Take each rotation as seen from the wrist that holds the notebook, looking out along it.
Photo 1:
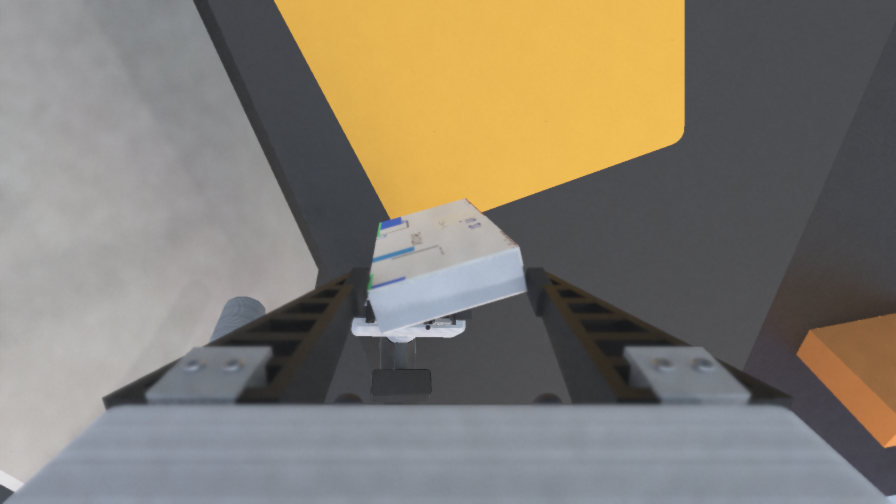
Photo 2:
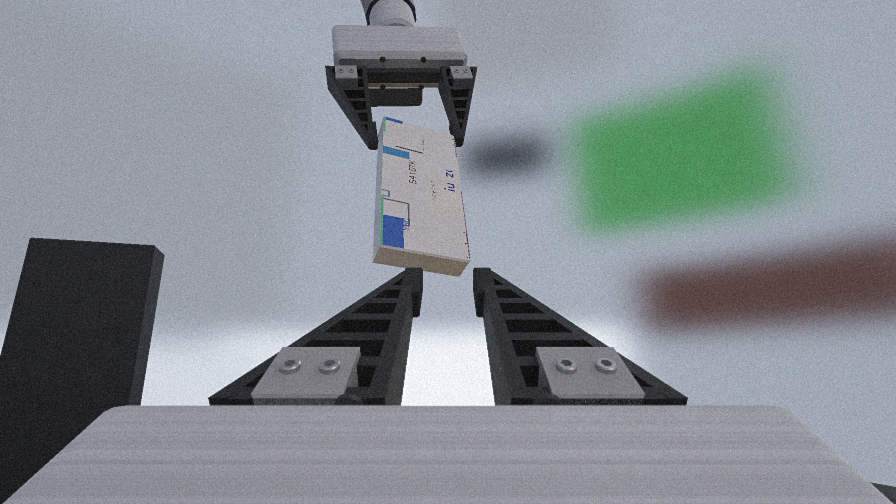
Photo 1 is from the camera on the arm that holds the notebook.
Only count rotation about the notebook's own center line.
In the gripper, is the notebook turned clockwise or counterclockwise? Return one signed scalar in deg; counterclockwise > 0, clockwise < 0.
15

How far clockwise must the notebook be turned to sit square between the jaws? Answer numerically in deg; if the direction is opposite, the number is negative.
15
